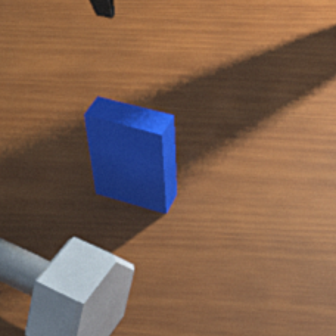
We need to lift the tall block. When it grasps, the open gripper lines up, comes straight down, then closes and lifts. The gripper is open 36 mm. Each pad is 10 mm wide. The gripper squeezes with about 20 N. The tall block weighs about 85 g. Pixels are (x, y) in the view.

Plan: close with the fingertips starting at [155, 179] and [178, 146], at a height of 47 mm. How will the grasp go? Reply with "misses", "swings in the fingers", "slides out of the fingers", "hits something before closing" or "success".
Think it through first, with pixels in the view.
Way in: clear.
The fingers overlap it by 34 mm from their tips.
Width at the pads: 20 mm
Once gripped, the pads press on it head-on.
Weight: about 85 g
Center of mass: [132, 156], 28 mm horizontally from the middle of where it's gripped
The pads can hold that.
Answer: success
